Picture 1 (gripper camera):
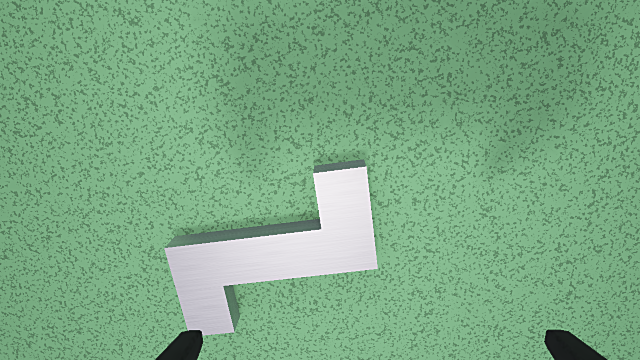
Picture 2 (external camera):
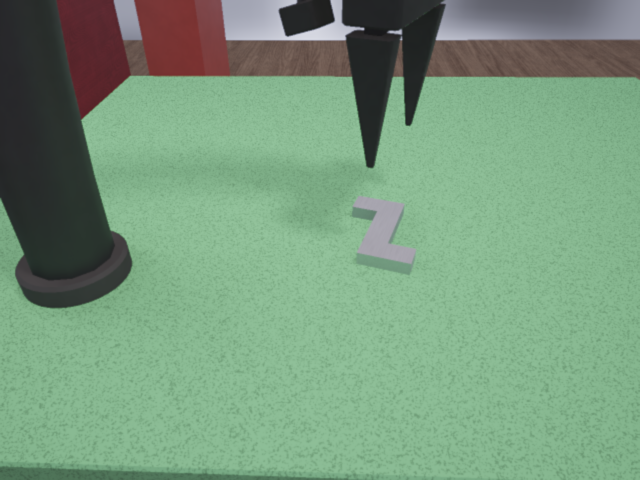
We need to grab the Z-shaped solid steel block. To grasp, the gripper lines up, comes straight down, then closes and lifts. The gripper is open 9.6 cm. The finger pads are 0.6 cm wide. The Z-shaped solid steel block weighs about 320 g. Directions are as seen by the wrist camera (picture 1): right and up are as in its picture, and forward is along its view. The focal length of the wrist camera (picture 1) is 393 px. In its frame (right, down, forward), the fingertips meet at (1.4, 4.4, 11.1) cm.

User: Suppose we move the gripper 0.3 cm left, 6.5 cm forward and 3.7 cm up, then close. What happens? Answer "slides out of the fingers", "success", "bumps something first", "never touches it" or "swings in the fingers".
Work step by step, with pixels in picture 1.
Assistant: Open fingertips: (238, 198) and (453, 195)
Their height above the table: 0.4 cm
Way in: clear.
The fingers overlap it by 0.8 cm from their tips.
Width at the pads: 2.2 cm
Once gripped, the pads press on it about 5° from head-on.
Weight: about 320 g
Center of mass: (273, 251), 4.3 cm horizontally from the middle of where it's gripped
The pads can hold that.
Answer: success

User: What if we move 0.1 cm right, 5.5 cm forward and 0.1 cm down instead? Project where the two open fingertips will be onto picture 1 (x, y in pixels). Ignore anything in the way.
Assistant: (244, 286) and (473, 285)

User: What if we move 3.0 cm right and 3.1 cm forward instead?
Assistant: (309, 302) and (577, 301)
